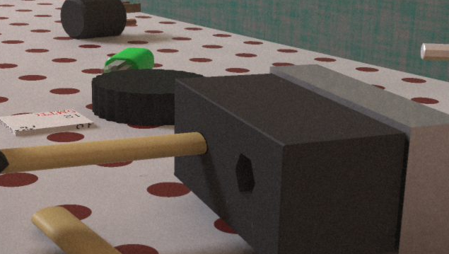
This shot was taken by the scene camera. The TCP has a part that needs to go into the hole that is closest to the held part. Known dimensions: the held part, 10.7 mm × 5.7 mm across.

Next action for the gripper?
It's lined up and straight, so guide it straight in.
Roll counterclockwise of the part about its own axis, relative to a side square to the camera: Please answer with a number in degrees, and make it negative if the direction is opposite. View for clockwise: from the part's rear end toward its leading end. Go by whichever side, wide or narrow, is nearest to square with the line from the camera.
-17.8
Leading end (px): (200, 142)
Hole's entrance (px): (201, 143)
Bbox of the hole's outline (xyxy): [194, 131, 208, 154]
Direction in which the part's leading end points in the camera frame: [0.89, -0.09, 0.44]
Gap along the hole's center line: 0.2 mm
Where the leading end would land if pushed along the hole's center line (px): (201, 142)
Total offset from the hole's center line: 0.1 mm
